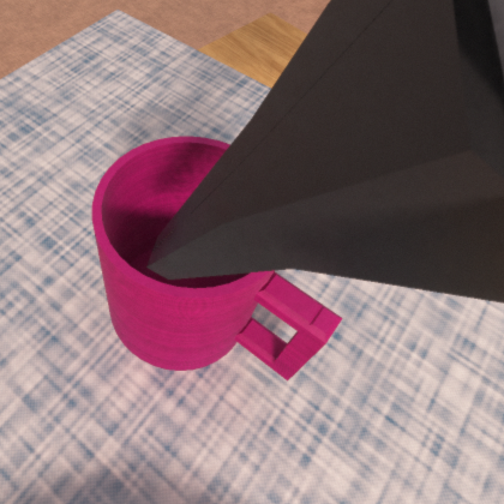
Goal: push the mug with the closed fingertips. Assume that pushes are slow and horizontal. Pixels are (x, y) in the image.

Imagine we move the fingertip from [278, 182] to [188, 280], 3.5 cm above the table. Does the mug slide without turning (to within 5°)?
Yes
